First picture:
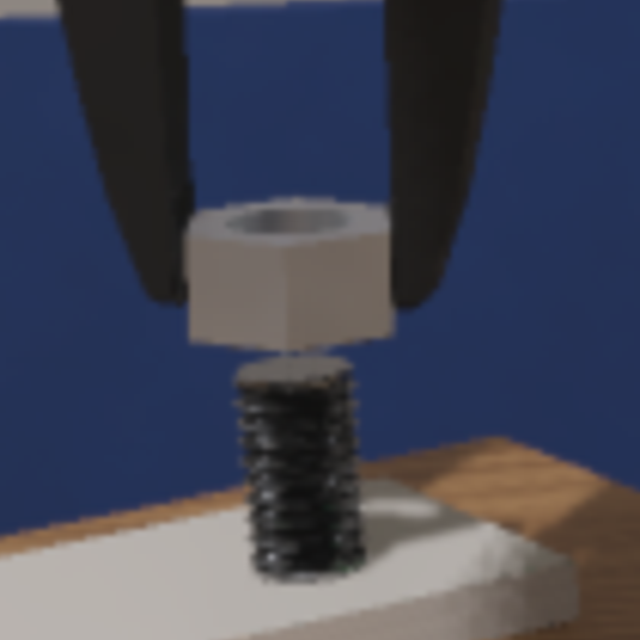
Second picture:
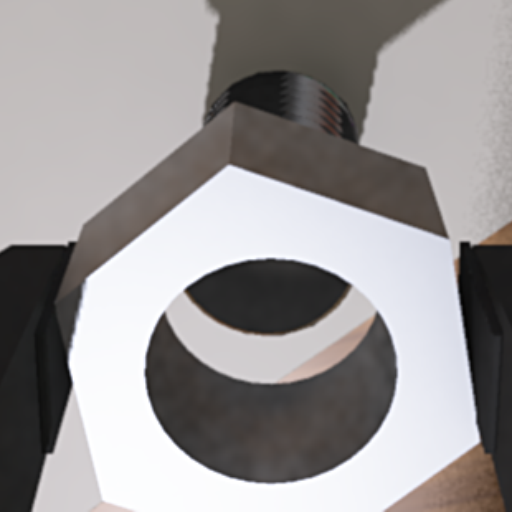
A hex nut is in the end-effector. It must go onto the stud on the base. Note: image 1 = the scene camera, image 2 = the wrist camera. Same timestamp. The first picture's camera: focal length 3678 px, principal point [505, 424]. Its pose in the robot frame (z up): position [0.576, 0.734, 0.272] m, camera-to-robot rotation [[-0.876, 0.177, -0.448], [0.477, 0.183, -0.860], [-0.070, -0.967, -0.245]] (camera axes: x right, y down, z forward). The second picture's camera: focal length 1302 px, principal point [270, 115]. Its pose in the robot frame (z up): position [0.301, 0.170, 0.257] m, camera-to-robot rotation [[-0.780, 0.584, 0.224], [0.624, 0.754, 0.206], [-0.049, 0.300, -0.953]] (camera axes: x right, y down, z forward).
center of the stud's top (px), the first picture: [293, 368]
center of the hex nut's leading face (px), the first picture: [294, 325]
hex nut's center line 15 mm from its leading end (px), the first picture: [291, 233]
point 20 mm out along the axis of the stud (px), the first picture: [282, 245]
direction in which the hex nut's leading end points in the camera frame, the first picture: [0.02, 0.97, 0.26]
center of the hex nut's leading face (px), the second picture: [270, 285]
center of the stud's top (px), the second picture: [265, 251]
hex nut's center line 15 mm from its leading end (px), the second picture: [270, 362]
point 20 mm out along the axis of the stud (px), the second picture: [252, 345]
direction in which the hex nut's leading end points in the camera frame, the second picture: [0.00, -0.31, 0.95]
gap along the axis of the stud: 7.0 mm
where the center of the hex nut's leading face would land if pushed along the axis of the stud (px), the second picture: [274, 255]
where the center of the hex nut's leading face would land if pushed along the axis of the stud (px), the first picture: [298, 368]
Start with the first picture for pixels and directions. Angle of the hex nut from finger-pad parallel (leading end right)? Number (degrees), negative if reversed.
0
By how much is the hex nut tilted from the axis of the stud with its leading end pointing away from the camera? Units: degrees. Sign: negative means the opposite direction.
1
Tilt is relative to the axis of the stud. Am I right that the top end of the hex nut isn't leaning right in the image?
No
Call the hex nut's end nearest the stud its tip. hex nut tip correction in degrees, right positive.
3
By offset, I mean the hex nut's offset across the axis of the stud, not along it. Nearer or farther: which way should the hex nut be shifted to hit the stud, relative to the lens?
Farther
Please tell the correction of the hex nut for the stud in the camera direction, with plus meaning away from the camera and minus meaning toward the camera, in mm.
+0.6 mm
